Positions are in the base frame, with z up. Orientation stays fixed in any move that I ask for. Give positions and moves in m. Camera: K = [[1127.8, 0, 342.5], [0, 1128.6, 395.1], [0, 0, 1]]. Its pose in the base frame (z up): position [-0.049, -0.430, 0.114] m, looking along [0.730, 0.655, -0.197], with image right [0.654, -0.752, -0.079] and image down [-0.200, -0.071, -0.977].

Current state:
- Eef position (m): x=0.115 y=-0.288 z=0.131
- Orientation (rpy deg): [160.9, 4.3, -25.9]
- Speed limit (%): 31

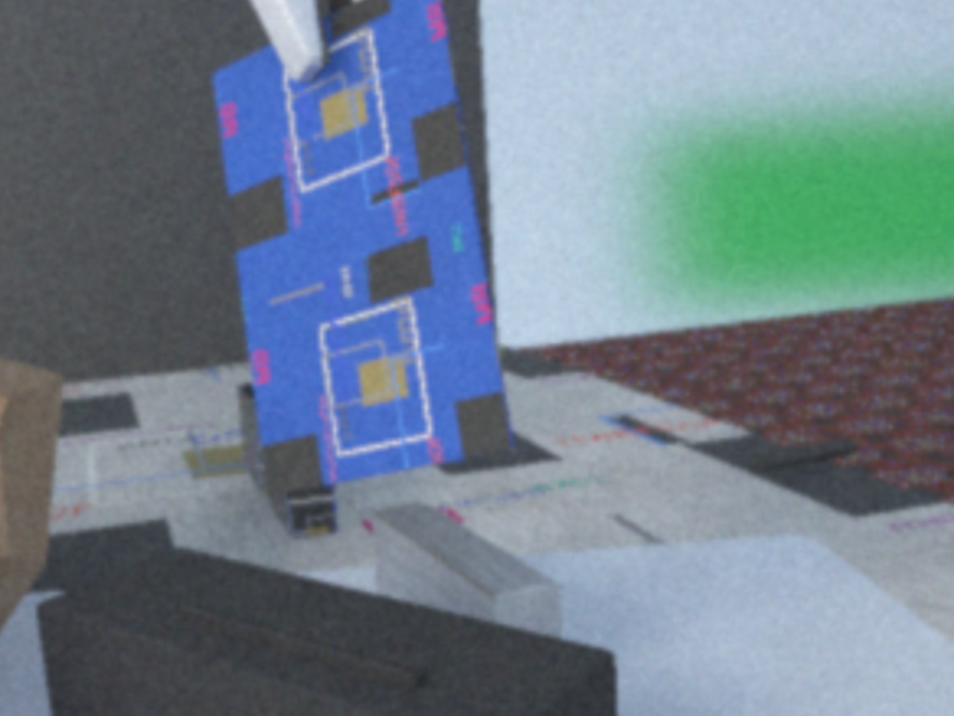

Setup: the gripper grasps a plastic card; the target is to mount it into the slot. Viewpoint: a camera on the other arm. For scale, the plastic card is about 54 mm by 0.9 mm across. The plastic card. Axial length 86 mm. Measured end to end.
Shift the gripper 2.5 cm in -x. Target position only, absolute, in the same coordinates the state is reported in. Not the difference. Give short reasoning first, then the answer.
Now at x=0.115 y=-0.288 z=0.131
Move by x=-0.025 y=0.000 z=0.000
x: 0.115 - 0.025 = 0.090
y: -0.288 + 0.000 = -0.288
z: 0.131 + 0.000 = 0.131
Final answer: x=0.090 y=-0.288 z=0.131
